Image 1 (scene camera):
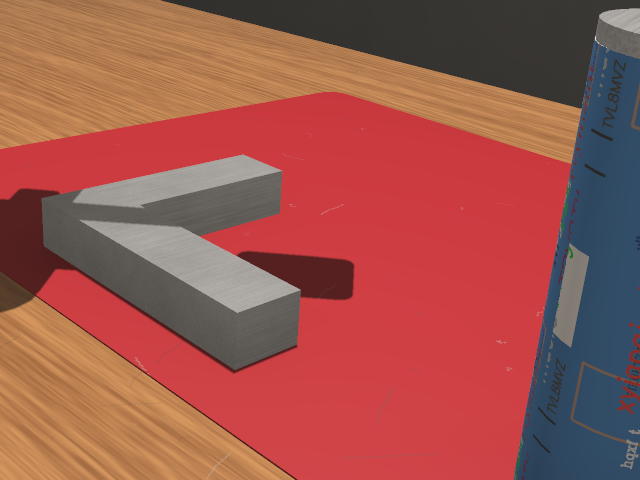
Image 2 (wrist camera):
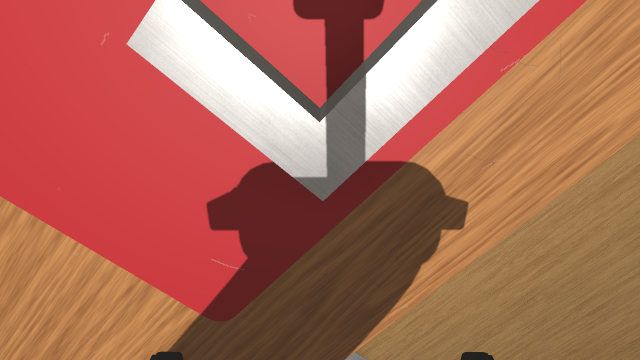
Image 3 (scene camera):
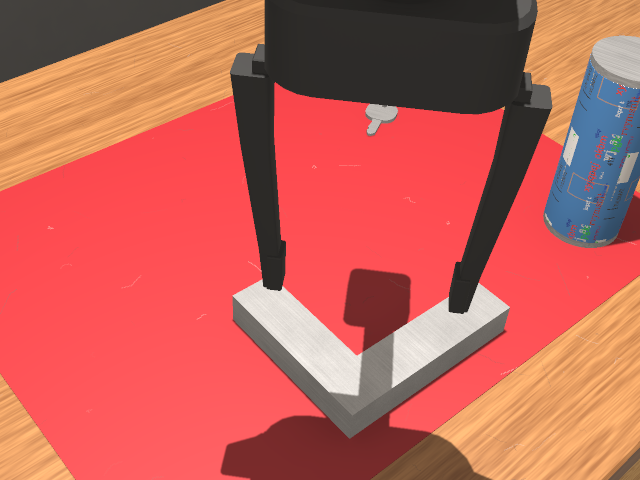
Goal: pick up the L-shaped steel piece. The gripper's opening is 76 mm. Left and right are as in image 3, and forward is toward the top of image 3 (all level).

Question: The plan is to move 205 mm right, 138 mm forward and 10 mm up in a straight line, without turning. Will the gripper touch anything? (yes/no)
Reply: no
